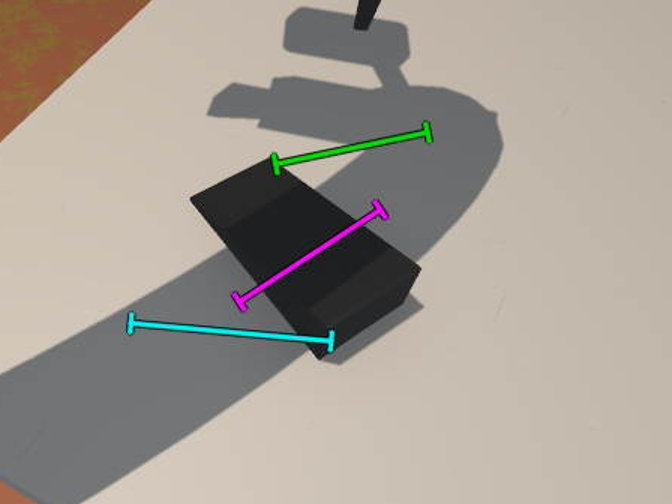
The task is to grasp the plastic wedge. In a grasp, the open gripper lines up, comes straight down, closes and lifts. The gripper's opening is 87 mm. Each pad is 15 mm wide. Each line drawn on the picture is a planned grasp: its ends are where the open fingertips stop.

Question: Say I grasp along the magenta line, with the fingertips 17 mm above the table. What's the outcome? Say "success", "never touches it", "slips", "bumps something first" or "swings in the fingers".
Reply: success
